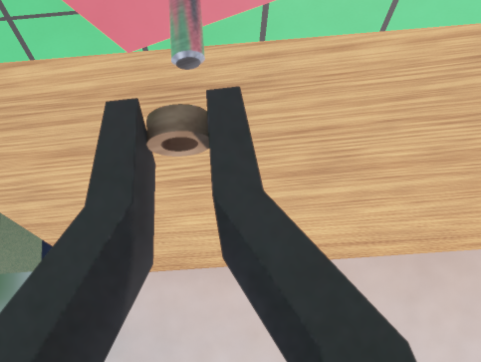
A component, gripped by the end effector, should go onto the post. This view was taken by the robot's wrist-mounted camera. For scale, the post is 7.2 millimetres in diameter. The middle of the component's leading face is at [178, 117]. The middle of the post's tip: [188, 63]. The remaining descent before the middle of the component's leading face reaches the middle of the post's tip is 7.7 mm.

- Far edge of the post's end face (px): [188, 69]
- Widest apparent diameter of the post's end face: 25 px
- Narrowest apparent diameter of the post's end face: 13 px
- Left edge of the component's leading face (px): [146, 119]
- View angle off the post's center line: 59°
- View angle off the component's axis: 65°
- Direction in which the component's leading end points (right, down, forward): [-0.02, -0.92, 0.38]
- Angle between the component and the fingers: 20°
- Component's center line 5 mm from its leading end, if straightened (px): [179, 138]
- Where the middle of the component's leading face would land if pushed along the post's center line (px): [177, 87]
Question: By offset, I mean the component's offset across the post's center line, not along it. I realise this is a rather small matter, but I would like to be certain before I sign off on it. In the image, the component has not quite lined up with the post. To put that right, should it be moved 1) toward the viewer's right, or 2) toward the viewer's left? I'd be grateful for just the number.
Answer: 1
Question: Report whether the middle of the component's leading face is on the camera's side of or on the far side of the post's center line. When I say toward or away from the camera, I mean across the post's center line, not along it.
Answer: Far side
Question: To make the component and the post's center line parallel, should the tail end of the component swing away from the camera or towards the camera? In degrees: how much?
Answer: 0°
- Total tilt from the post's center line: 1°
